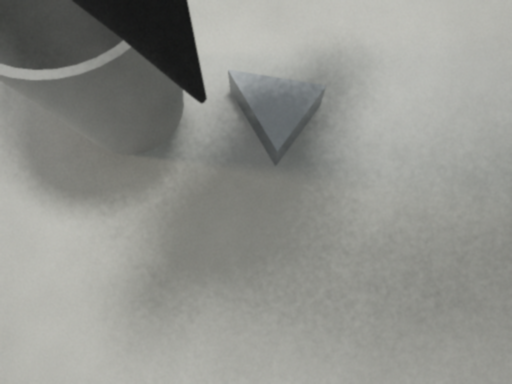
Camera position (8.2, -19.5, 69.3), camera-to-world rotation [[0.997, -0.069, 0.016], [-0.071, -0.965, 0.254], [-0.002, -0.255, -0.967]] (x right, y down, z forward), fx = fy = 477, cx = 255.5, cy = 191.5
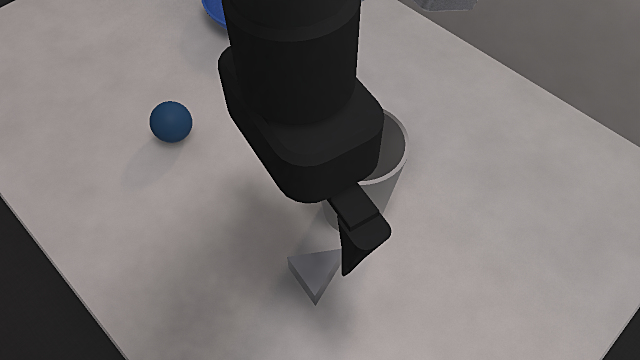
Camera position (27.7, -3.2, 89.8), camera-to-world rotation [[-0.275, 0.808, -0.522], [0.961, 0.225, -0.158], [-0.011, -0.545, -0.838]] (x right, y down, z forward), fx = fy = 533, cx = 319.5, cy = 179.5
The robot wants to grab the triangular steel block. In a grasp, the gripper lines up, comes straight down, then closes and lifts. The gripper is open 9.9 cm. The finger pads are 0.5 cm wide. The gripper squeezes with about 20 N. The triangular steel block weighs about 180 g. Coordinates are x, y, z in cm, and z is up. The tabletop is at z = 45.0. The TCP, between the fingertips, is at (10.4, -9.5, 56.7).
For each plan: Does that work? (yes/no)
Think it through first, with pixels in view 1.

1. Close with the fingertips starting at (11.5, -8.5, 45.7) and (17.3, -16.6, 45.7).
Open fingertips: (304, 103) and (436, 244)
Their height above the table: 0.7 cm
Way in: a finger hits the triangular steel block at (303, 89).
Answer: no
